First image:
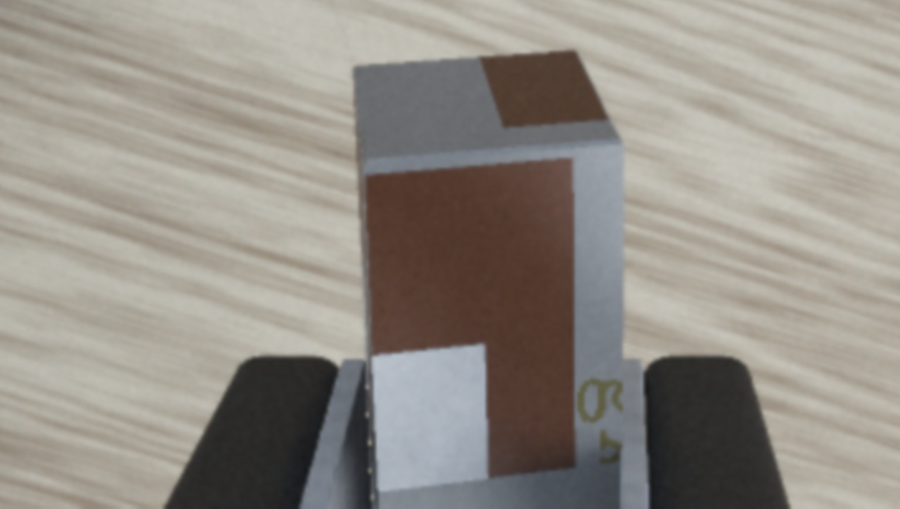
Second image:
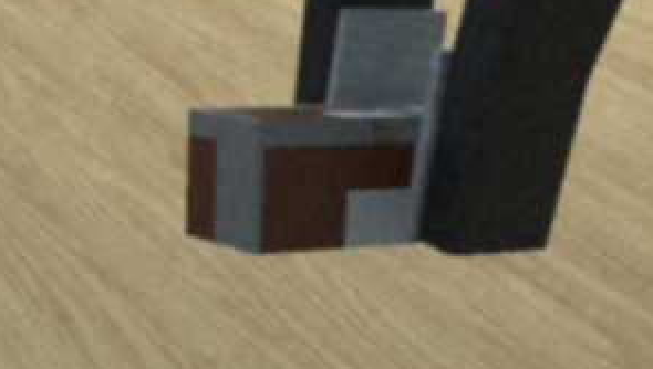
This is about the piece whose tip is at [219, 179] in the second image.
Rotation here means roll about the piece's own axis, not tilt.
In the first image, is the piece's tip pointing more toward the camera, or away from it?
Toward
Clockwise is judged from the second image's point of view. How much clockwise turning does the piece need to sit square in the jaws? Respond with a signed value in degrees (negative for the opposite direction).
11
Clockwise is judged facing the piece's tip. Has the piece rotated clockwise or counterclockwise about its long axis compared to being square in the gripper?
Counterclockwise
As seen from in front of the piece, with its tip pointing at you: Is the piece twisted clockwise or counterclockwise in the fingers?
Counterclockwise
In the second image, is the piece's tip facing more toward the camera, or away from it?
Toward
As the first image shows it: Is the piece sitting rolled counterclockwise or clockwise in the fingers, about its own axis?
Counterclockwise
